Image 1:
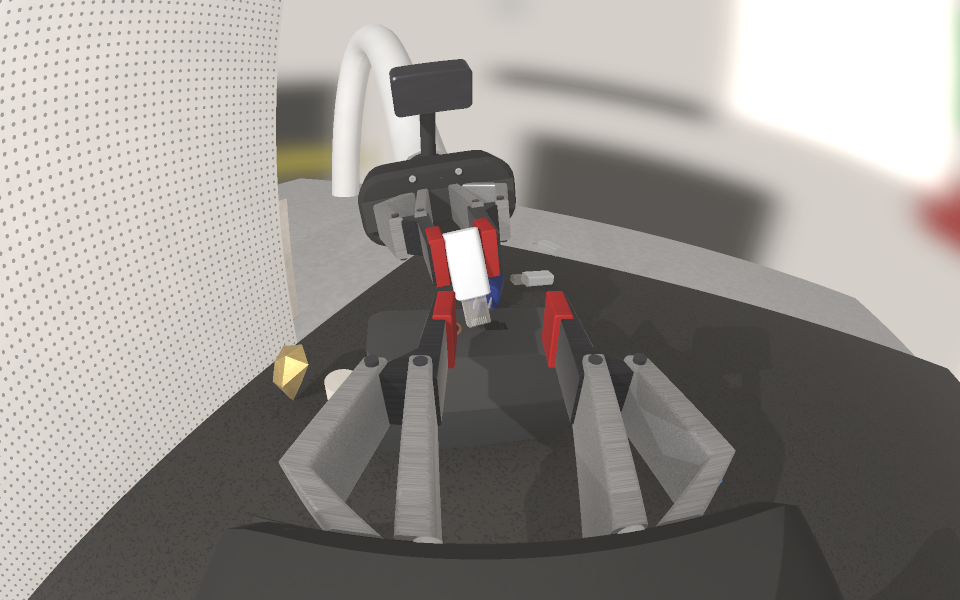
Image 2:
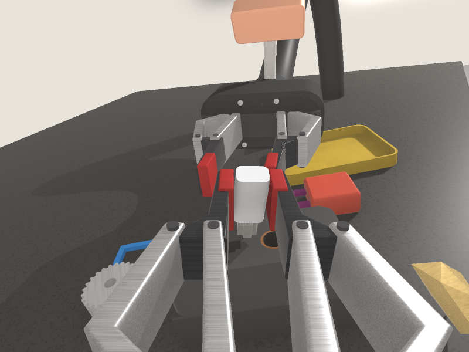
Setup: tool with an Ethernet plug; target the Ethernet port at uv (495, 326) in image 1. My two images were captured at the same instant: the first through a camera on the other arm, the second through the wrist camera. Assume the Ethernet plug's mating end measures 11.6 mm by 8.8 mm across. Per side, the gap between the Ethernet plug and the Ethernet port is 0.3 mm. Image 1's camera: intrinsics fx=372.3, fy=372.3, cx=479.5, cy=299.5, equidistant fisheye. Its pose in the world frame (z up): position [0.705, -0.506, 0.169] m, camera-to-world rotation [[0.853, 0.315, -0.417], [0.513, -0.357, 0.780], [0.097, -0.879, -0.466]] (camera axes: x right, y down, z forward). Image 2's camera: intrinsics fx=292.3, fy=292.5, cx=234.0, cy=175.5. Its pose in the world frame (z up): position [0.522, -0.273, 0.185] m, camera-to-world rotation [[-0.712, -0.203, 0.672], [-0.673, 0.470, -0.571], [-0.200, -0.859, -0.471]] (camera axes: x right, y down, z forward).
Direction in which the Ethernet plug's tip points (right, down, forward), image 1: [0.19, 0.94, 0.27]
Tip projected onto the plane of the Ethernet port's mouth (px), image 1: (477, 332)
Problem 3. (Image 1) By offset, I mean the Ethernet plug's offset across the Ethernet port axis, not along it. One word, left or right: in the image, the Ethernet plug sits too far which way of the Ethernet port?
left
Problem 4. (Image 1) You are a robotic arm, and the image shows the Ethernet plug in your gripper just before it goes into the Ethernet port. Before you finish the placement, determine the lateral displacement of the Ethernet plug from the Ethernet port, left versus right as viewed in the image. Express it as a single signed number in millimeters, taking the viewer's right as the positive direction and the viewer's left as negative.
-8.9 mm
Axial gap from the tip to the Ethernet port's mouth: 5.4 mm
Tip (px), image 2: (246, 230)
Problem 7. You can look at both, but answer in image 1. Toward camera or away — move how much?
8.1 mm away from the camera.
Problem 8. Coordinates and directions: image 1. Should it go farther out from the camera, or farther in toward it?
Farther out from the camera, 8.1 mm.
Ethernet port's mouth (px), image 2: (230, 245)
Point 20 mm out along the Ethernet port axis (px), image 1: (500, 292)
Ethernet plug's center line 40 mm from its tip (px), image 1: (462, 245)
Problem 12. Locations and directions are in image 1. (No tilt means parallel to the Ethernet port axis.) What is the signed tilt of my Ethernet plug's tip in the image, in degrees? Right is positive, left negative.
17.3°
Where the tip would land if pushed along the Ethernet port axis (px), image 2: (247, 237)
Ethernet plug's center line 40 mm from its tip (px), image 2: (251, 184)
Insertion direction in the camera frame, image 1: [-0.10, 0.88, 0.47]
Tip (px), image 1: (478, 323)
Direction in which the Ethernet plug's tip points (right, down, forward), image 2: [-0.04, 0.73, 0.69]
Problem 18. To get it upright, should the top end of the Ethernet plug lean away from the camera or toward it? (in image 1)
toward
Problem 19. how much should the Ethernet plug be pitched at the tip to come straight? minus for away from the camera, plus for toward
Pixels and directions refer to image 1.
-10.5°
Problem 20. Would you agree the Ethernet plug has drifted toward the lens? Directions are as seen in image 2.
No
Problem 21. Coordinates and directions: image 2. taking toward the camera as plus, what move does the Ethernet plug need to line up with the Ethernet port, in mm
+3.4 mm
